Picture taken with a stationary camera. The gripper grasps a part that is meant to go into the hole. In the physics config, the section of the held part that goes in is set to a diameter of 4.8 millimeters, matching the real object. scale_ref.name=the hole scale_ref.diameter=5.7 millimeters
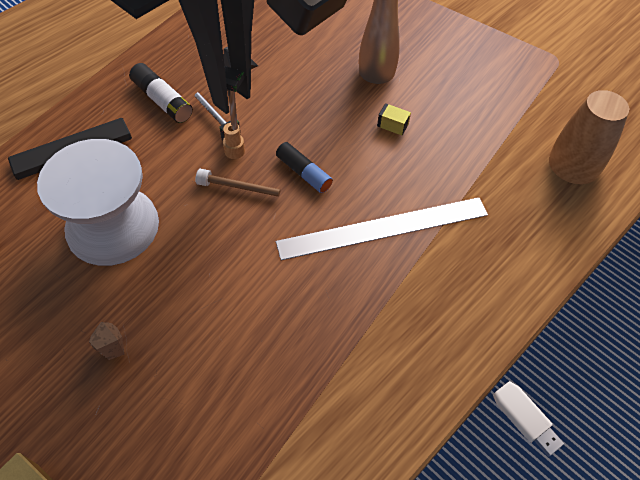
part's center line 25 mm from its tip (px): (232, 104)
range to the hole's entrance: 49.1 cm
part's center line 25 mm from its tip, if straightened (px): (231, 103)
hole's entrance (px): (231, 128)

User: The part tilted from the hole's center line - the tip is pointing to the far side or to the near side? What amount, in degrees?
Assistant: 1.2 degrees to the far side
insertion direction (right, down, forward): [-0.02, 0.54, 0.84]
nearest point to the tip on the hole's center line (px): (230, 124)
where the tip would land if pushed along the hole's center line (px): (235, 131)

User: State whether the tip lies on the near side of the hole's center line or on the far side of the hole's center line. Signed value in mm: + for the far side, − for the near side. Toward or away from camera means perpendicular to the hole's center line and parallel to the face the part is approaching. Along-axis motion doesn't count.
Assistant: -3

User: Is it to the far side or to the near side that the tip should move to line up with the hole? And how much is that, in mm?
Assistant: 3 mm to the far side
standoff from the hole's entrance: 4 mm
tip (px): (234, 127)
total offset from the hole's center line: 4 mm
